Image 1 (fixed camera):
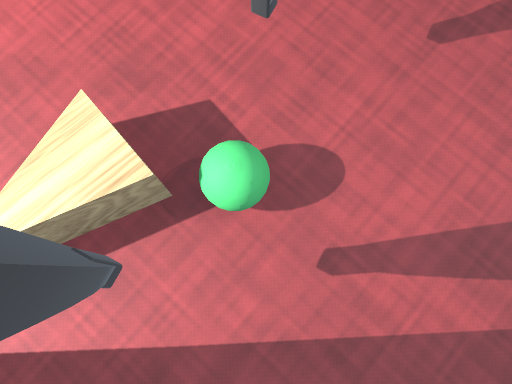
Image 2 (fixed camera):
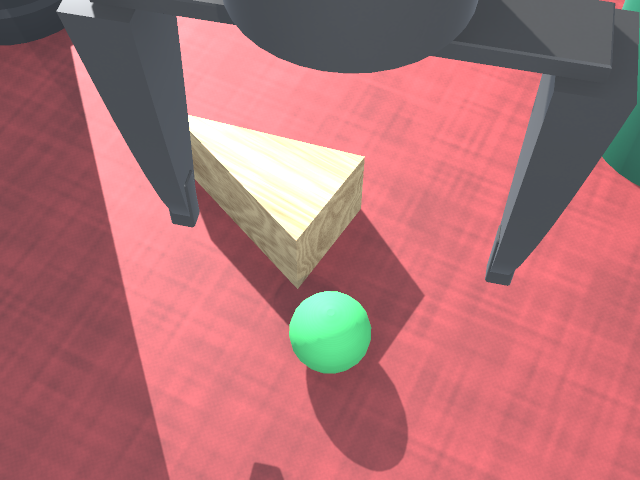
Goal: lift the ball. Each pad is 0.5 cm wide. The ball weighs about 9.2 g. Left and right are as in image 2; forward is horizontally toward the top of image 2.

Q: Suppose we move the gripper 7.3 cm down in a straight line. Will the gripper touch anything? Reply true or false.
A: true
